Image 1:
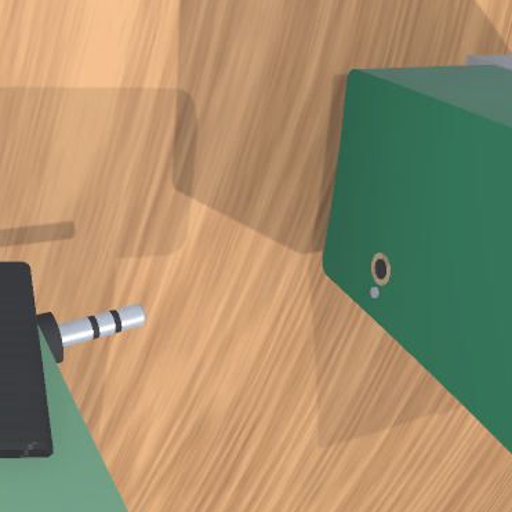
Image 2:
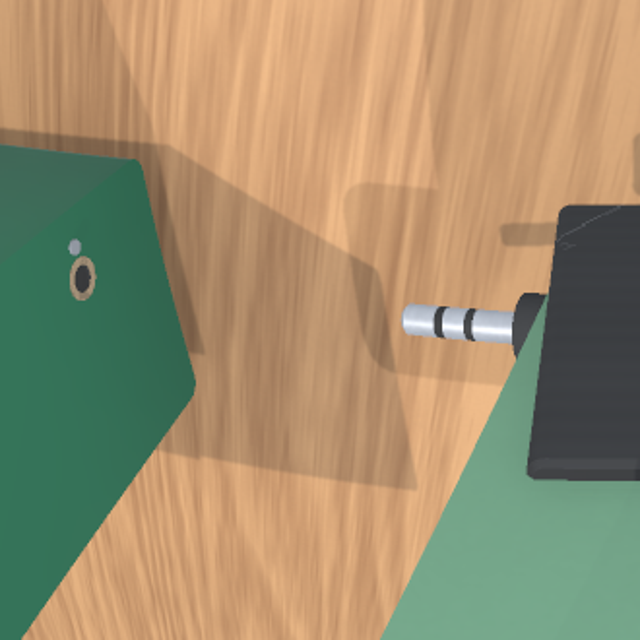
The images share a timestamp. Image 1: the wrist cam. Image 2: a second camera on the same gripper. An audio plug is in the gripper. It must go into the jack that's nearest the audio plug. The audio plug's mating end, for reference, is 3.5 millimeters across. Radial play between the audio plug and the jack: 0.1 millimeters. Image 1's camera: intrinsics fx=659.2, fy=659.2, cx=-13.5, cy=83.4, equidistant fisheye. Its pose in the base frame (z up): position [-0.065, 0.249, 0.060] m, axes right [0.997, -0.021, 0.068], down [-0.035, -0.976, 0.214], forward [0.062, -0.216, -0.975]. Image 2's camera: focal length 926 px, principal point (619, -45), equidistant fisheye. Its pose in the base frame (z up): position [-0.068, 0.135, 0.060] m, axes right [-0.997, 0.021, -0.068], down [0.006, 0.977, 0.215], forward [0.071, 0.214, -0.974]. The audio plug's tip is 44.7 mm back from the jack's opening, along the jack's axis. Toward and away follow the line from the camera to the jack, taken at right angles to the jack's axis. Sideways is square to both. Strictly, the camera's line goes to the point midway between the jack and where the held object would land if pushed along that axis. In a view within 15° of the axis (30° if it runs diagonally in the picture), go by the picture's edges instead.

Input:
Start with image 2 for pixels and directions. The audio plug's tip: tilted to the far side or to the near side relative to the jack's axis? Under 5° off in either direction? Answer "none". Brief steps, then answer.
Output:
Tip at (406, 318)
10 mm back along its center line: (489, 326)
If it were straight, that would be at (494, 324)
The difference has a component of 3.3 px to the near side
At about 1.87 px/mm, that's 3.3 / 1.87 = 1.8 mm
Its tail end leans asin(1.8 / 10) = 10° that way, so its tip points to the far side
Final answer: far side

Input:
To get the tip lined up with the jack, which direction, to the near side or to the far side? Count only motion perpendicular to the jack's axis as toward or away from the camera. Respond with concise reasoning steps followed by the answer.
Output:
Image 2: tip at (406, 318), jack at (82, 278)
Image 1: tip at (142, 313), jack at (380, 269)
Let g be the gap along the axis, d the offset away from image 2's camera, and s the offset downward in image 2
s ≈ -0.3 mm
In image 2 it looks 35.3 mm out along the axis: 0.81 g + 0.59 d = 35.3
In image 1 it looks 1.2 mm across the axis (down is positive): -0.93 d - 0.37 s = 1.2
Solving: g = 44.4 mm, d = -1.2 mm
Final answer: far side
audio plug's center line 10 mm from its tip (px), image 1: (80, 330)
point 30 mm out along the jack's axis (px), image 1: (229, 294)
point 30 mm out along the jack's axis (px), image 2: (288, 309)
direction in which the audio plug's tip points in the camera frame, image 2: [-0.97, 0.06, 0.24]
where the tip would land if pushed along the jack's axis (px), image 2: (77, 275)
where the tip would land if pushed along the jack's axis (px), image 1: (382, 275)
